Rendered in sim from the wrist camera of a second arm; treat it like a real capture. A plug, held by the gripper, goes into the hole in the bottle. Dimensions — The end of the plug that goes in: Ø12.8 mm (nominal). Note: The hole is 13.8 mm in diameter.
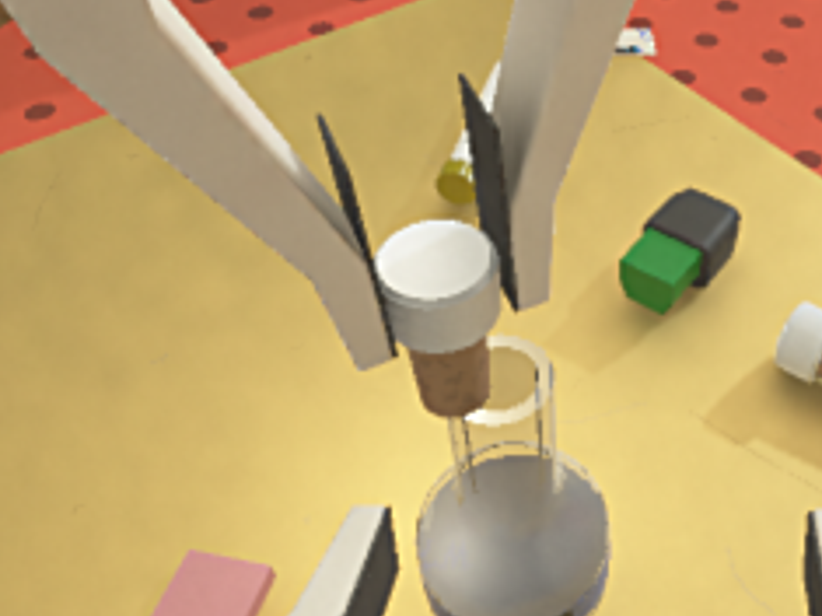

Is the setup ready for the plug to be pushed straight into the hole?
Not yet. Move the plug 7.2 mm right and 1.3 mm away from the camera. Then push it straight in.

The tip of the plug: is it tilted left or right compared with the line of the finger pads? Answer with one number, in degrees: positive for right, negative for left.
-2

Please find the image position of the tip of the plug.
[455, 390]

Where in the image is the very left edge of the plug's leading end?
[419, 395]

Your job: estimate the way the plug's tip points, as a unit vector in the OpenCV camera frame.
[-0.05, 0.71, 0.70]

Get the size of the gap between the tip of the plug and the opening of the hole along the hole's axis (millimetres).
0.2

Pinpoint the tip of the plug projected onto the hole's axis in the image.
[497, 377]

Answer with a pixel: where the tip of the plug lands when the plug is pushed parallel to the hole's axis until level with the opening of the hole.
[455, 390]

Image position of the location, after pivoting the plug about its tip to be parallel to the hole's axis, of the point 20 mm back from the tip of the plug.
[442, 310]
